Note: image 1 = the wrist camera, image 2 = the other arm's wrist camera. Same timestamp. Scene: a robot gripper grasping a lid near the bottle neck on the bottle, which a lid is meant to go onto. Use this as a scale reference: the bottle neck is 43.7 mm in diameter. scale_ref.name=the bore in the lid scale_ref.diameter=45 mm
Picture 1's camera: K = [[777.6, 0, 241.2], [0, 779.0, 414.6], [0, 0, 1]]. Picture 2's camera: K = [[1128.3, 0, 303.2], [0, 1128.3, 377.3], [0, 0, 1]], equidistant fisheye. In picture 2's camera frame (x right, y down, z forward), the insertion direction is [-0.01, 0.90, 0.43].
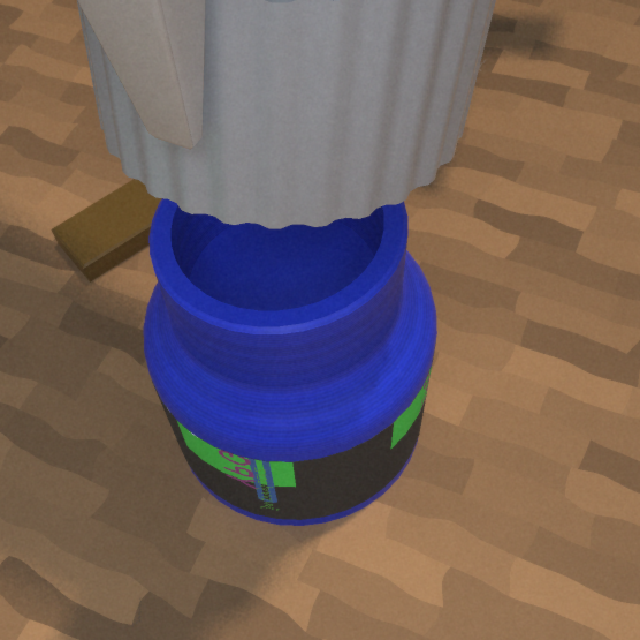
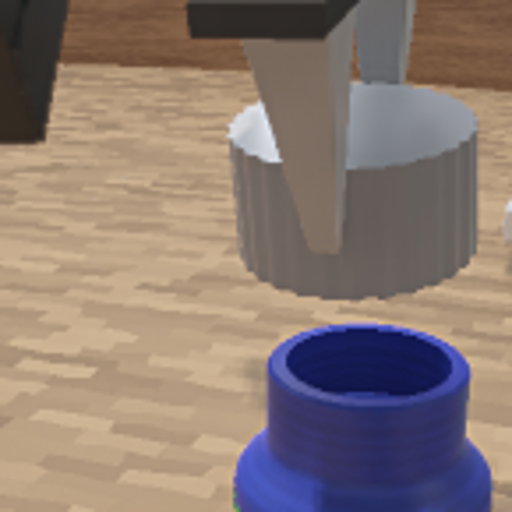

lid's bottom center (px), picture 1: (280, 104)
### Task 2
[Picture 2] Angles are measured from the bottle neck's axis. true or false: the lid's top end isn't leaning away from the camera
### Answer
true
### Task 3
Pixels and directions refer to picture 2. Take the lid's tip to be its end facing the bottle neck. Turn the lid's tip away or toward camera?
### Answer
toward
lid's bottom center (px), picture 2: (358, 243)
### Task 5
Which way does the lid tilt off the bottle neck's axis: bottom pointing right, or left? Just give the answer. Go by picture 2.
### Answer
right
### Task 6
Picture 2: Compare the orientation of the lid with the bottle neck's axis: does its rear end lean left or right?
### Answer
left
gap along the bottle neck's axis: 25.9 mm
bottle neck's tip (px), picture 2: (369, 361)
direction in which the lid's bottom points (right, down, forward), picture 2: [0.06, 0.84, 0.54]
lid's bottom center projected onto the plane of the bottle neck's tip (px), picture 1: (292, 233)
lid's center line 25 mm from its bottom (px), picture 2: (353, 129)
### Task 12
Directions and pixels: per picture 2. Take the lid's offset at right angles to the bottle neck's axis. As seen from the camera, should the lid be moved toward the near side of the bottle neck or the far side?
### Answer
near
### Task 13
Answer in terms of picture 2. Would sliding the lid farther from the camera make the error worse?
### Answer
Yes
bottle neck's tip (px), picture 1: (275, 223)
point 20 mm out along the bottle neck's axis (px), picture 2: (372, 273)
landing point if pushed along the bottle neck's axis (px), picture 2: (354, 357)
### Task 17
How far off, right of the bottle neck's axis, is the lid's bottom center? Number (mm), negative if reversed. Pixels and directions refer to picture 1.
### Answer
2.6
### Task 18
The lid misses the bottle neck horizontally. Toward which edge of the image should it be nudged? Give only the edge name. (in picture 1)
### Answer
left
